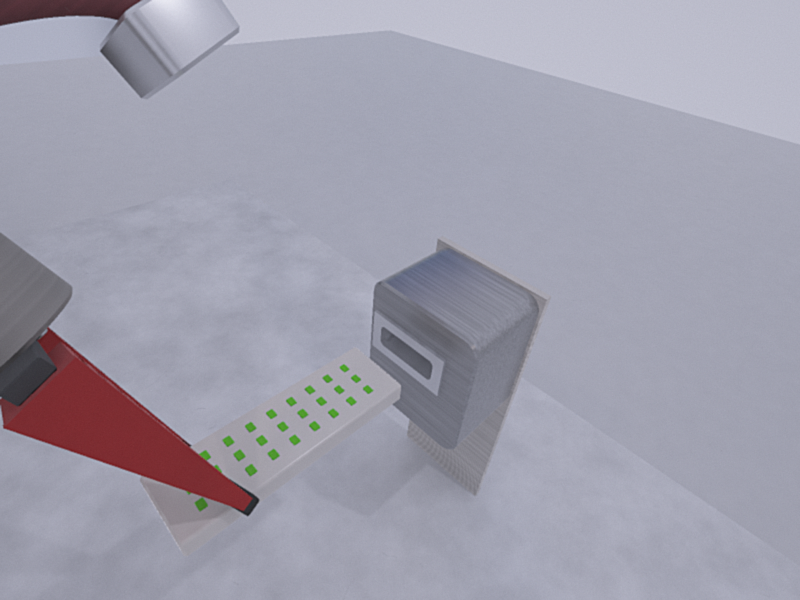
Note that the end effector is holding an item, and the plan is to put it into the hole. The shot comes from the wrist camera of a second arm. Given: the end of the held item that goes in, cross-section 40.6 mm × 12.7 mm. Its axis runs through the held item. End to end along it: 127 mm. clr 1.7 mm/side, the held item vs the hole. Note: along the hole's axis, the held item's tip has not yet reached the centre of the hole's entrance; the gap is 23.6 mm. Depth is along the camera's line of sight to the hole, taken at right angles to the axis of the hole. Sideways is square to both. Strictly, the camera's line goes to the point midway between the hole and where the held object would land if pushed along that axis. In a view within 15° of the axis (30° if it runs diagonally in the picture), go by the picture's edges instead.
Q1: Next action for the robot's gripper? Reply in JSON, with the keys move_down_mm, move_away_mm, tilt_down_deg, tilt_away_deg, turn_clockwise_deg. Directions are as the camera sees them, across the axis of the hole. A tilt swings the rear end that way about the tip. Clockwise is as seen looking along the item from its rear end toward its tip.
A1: {"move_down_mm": 0.0, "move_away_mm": 0.1, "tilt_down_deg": 0, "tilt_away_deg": -1, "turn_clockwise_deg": 0}

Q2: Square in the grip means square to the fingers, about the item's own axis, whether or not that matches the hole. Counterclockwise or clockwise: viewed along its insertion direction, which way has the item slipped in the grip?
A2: It has slipped clockwise in the grip.

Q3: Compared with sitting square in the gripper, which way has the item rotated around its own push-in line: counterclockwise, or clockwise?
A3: It has rotated clockwise, by 28 degrees.

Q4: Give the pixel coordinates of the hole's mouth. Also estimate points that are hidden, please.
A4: (405, 352)

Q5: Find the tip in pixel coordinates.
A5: (377, 371)

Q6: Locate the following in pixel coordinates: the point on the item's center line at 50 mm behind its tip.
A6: (308, 418)

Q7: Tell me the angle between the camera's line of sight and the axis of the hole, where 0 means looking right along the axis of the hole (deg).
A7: 57°

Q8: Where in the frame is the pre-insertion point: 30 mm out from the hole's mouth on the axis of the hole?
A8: (369, 377)

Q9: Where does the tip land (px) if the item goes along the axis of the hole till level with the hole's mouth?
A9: (405, 352)
